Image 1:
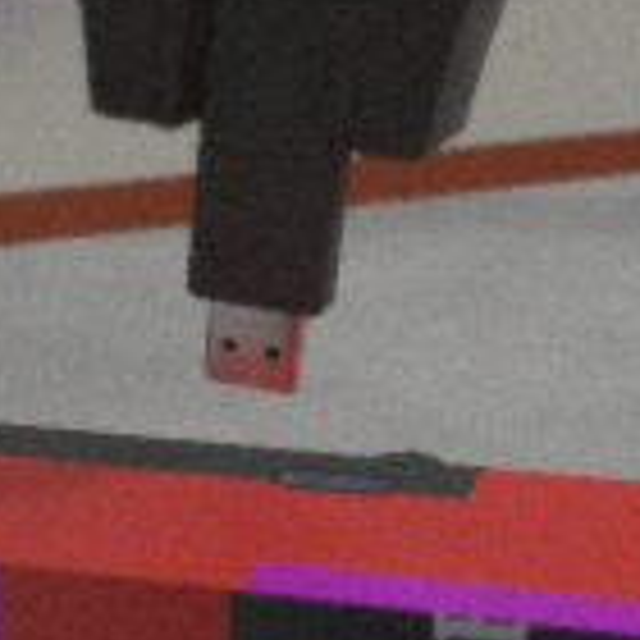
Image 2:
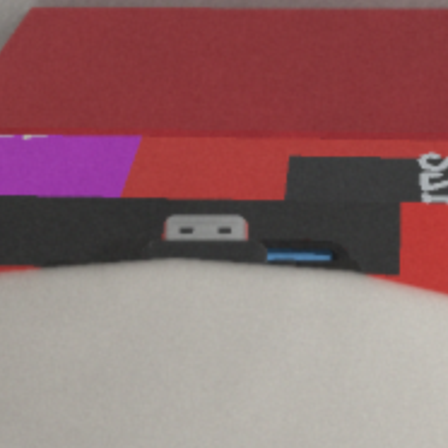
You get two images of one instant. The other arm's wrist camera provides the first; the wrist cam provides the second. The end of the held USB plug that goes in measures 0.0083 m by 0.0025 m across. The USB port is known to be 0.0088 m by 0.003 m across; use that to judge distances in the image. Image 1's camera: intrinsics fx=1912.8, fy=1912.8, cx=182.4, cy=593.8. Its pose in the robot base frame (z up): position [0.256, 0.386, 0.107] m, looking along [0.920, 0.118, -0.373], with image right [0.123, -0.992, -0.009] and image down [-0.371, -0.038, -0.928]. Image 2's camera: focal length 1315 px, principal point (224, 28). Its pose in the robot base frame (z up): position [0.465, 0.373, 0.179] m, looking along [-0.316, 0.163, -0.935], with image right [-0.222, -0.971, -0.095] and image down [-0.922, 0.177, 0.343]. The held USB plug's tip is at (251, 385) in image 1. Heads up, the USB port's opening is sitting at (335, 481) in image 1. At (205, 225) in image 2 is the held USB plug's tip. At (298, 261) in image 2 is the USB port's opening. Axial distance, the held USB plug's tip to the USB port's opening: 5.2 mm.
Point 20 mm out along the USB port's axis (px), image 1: (341, 224)
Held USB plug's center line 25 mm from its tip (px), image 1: (282, 70)
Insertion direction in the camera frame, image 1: [0.01, 0.93, 0.37]
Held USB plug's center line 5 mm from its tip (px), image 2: (205, 251)
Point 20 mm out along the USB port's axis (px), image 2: (288, 375)
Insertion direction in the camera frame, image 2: [0.09, -0.34, 0.93]
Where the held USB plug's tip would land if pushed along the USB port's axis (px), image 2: (211, 201)
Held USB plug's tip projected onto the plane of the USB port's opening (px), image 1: (251, 446)
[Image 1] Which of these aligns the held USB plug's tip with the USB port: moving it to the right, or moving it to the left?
Right
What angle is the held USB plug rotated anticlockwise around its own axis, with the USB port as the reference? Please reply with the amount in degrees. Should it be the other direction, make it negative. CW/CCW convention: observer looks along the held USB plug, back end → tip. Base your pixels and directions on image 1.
-1.6
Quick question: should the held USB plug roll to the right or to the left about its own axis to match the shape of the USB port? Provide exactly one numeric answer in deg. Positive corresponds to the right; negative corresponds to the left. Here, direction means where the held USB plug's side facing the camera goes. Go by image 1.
1.6
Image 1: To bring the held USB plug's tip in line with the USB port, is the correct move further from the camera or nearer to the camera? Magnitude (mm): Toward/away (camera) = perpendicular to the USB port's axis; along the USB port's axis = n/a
Nearer, 8.9 mm
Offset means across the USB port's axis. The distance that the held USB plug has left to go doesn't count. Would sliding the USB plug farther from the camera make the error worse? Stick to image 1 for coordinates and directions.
Yes
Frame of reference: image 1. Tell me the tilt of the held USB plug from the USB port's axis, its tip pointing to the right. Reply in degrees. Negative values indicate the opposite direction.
-5.2
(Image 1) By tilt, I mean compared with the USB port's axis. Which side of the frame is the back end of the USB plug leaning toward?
Right
